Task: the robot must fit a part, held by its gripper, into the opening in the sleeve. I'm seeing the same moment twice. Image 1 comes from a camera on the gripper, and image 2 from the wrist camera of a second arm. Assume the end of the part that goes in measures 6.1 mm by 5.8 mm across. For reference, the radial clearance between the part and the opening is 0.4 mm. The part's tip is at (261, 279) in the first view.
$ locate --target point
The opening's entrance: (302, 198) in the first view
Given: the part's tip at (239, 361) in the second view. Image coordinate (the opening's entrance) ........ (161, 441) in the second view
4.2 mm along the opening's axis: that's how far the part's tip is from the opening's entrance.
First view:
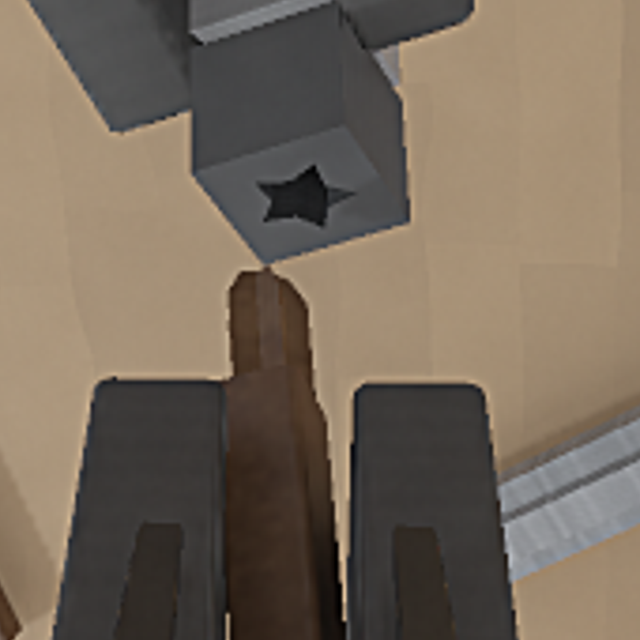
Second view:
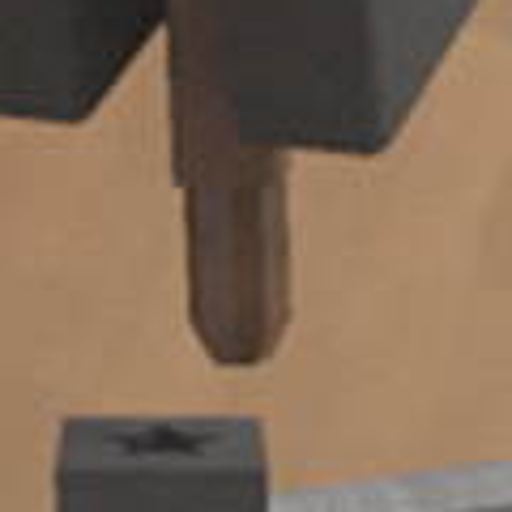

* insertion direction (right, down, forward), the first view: [-0.04, -0.84, 0.54]
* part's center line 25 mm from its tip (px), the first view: (284, 574)
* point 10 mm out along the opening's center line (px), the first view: (306, 310)

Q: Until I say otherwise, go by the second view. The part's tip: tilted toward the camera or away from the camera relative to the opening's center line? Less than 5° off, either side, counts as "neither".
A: neither
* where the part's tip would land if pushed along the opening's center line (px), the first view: (260, 234)
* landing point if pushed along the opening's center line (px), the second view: (238, 430)

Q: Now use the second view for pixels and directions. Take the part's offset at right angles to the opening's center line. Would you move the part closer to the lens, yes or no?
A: Yes

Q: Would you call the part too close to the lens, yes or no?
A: No
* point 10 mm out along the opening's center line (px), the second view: (161, 272)

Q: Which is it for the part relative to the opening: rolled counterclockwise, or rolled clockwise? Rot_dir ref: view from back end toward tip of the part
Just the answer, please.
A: clockwise

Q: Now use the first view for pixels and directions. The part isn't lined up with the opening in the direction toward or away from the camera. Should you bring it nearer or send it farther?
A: Nearer

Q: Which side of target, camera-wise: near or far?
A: Far.
